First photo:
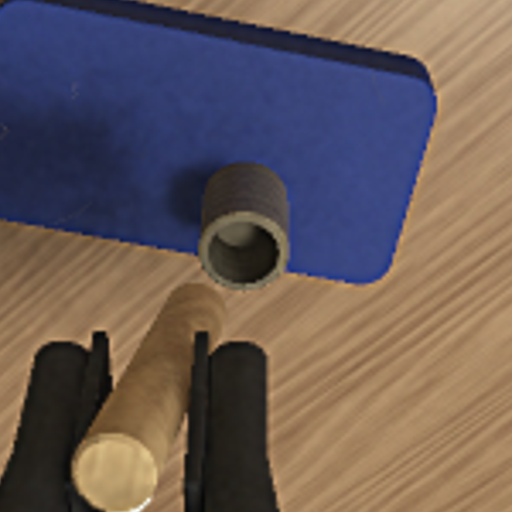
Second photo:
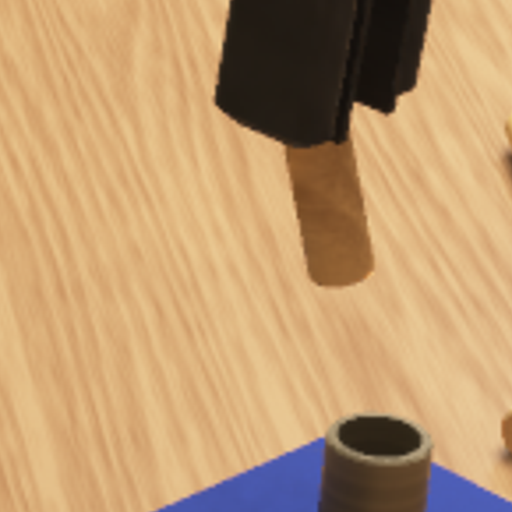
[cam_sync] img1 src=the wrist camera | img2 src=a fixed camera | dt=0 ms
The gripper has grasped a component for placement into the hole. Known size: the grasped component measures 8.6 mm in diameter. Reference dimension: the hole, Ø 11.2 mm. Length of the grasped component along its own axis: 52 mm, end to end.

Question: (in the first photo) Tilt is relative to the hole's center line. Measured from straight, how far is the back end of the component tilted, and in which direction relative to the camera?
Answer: 13.3°, toward the camera
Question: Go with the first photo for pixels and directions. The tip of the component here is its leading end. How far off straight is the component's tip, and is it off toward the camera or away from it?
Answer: 13.3°, away from the camera
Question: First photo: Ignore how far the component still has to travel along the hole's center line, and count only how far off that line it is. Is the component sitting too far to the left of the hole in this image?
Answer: Yes
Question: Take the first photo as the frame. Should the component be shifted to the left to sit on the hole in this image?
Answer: No
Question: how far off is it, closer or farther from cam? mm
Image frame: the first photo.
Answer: closer, 4.1 mm
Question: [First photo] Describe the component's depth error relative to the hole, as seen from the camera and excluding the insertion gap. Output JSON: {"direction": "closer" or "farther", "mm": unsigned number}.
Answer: {"direction": "closer", "mm": 4.1}
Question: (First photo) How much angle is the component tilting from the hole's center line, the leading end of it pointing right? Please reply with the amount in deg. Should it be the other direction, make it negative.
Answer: 6.9
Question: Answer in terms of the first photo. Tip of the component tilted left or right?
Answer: Right
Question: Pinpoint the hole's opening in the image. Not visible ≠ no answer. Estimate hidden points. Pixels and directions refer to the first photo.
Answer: [243, 253]
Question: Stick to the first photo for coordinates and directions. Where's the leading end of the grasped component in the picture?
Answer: [196, 311]
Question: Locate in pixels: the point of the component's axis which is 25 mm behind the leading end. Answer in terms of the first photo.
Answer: [162, 376]
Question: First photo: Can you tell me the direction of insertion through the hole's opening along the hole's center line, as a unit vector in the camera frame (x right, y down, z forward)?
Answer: [0.00, -0.50, 0.87]
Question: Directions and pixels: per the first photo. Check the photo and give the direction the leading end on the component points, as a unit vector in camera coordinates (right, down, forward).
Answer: [0.10, -0.28, 0.96]
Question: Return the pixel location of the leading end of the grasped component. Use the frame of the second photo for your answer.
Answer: [342, 275]
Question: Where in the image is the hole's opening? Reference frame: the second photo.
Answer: [379, 436]
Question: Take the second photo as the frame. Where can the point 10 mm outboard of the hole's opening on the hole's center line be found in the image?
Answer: [387, 368]
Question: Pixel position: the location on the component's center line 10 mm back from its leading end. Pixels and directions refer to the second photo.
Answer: [329, 203]
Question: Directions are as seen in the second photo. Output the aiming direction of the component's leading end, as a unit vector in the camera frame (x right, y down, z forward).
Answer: [0.16, 0.88, 0.46]
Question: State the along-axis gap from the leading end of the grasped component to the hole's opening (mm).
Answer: 24.2
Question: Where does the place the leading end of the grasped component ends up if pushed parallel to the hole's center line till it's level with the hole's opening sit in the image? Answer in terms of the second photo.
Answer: [326, 442]
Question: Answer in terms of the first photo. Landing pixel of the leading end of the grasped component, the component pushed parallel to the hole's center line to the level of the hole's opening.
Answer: [204, 227]
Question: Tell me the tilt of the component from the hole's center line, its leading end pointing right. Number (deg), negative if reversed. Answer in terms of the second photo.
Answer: 14.9
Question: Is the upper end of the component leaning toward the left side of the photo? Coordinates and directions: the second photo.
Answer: Yes
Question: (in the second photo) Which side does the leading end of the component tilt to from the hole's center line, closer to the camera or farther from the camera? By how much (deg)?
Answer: 1.2° closer
